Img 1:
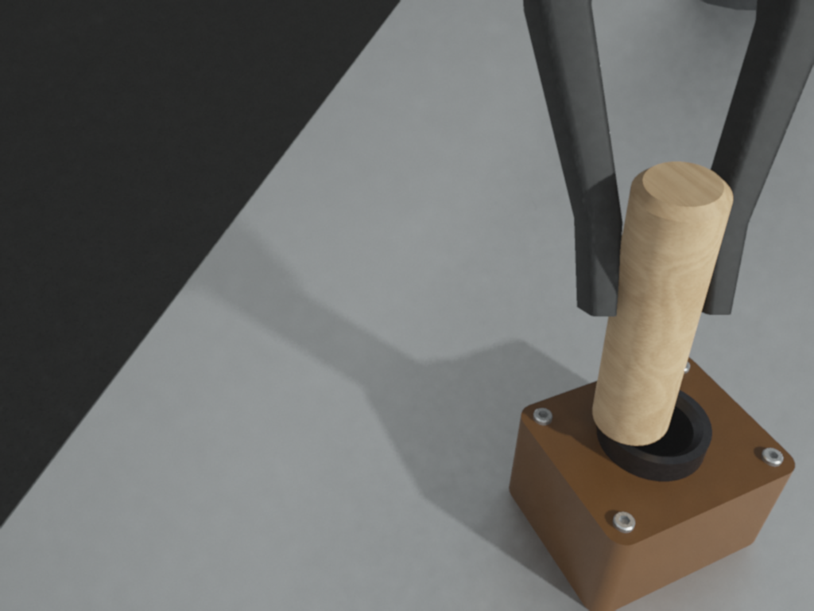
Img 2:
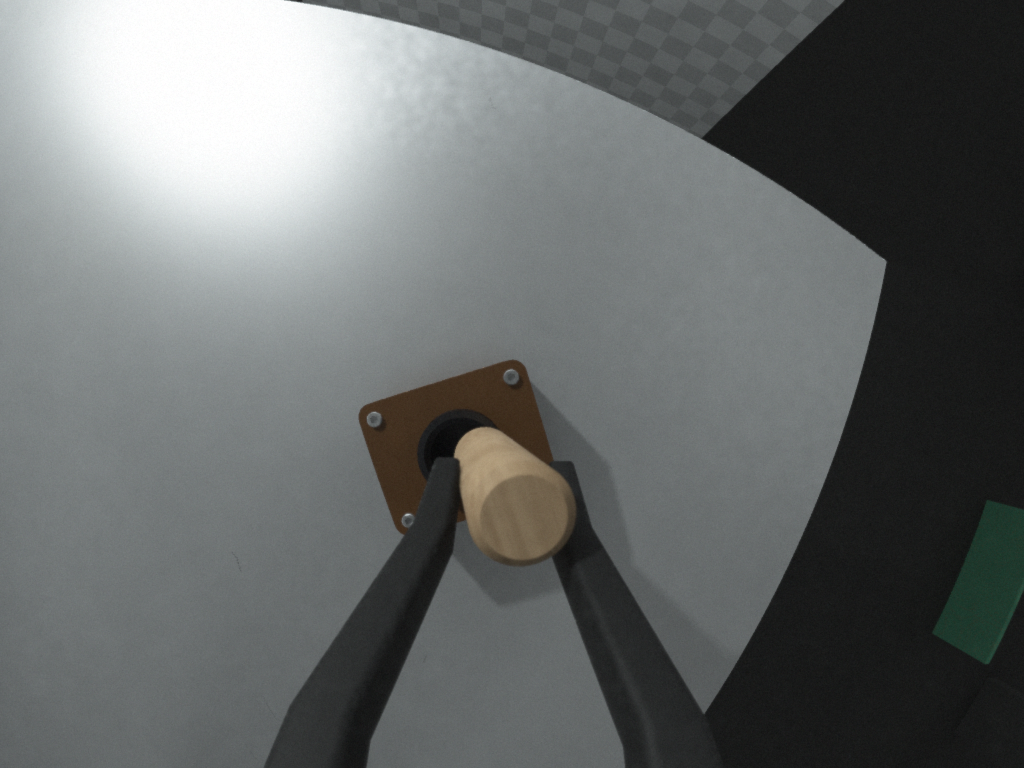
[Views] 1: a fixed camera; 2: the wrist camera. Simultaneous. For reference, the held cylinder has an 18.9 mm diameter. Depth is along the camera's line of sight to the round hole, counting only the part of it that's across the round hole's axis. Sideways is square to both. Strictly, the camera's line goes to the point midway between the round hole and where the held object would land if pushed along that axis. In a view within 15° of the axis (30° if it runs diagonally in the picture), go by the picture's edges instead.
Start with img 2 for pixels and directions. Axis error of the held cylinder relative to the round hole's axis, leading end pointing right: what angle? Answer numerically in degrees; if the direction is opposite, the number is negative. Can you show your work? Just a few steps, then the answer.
Leading end at [484, 456]
50 mm back along its center line: [506, 490]
If it were straight, that would be at [488, 499]
The difference has a component of 18.3 px right
At about 4.74 px/mm, that's 18.3 / 4.74 = 3.9 mm
Its rear end leans asin(3.9 / 50) = 4° that way, so its leading end points left
Answer: -4

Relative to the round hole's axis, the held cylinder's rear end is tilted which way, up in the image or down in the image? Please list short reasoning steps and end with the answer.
Leading end at [484, 456]
50 mm back along its center line: [506, 490]
If it were straight, that would be at [488, 499]
The difference has a component of 8.7 px up in the image
At about 4.55 px/mm, that's 8.7 / 4.55 = 1.9 mm
Its rear end leans asin(1.9 / 50) = 2° that way, so its leading end points down in the image
Answer: up

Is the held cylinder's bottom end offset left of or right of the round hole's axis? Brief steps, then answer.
Leading end at [484, 456], round hole at [461, 455]
Gap along the axis ≈ 0.8 mm
Pushed straight in, it lands at [484, 456]
Its miss has a component of 23.0 px right
Scale that way ≈ 3.21 px/mm
Offset = 23.0 / 3.21 = 7.2 mm
Answer: right
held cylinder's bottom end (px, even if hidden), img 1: [629, 419]
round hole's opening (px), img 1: [656, 420]
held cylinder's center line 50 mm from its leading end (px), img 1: [662, 272]
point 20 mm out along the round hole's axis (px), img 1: [674, 365]
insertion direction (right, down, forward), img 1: [-0.02, 0.76, 0.65]
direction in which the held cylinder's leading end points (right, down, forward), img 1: [0.05, 0.72, 0.69]
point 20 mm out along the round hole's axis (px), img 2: [459, 468]
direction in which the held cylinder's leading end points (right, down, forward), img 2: [-0.15, 0.00, 0.99]
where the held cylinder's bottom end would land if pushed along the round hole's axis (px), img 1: [628, 421]

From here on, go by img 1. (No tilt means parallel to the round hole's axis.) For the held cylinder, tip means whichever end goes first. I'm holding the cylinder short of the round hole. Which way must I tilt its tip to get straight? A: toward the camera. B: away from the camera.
A

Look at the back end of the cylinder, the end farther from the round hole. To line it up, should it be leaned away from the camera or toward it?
Away
